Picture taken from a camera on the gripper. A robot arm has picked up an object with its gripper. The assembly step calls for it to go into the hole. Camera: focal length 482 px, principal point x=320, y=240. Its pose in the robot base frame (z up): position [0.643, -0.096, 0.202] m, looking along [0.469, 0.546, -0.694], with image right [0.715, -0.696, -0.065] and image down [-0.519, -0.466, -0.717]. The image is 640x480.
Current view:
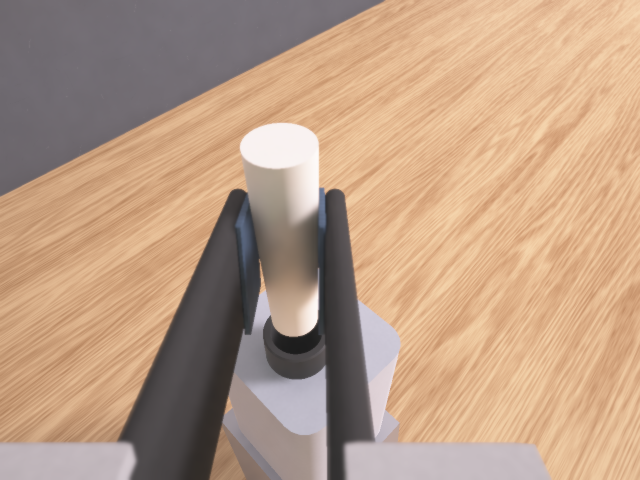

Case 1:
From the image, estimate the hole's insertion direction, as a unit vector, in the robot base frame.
[0.00, 0.09, -1.00]
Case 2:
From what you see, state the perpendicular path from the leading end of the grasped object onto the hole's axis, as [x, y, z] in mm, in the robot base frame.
[0.5, 0.3, 0.0]
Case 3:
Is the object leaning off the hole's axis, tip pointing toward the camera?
yes
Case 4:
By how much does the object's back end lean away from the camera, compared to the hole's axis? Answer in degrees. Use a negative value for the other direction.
2
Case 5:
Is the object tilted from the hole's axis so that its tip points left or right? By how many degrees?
1 degree right
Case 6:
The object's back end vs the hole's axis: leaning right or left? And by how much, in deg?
1 degree left
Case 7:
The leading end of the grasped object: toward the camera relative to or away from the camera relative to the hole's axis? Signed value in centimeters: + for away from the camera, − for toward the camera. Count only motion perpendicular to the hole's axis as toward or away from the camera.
-0.1
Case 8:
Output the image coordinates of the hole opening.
x=296, y=330
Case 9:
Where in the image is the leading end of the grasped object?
x=294, y=317
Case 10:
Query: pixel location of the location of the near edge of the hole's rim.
x=298, y=354
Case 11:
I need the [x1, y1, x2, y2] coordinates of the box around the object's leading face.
[271, 299, 317, 336]
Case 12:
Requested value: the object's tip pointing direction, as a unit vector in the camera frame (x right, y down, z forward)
[0.01, 0.70, 0.72]
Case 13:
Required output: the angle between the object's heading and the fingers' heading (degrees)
71
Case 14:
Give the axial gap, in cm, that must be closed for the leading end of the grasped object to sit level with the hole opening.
0.6 cm
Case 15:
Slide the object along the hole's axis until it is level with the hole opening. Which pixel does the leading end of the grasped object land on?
x=295, y=332
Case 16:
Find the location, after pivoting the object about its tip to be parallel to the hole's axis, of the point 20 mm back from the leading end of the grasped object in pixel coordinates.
x=290, y=257
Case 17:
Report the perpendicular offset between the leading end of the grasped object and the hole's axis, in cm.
0.1
